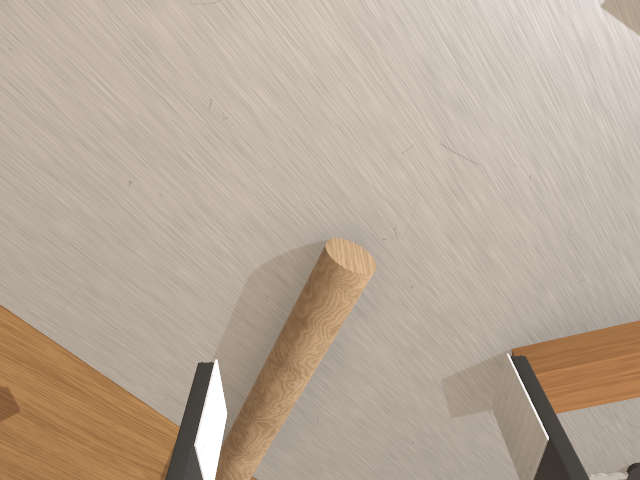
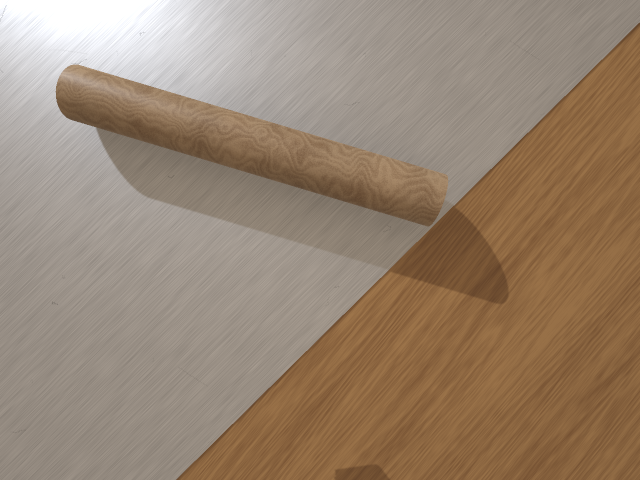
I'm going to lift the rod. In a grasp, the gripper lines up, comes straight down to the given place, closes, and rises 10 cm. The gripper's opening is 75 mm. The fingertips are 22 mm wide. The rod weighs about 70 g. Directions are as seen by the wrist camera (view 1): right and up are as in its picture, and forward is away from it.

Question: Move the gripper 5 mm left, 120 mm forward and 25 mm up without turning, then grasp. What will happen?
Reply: It's held firmly, and lifts cleanly.
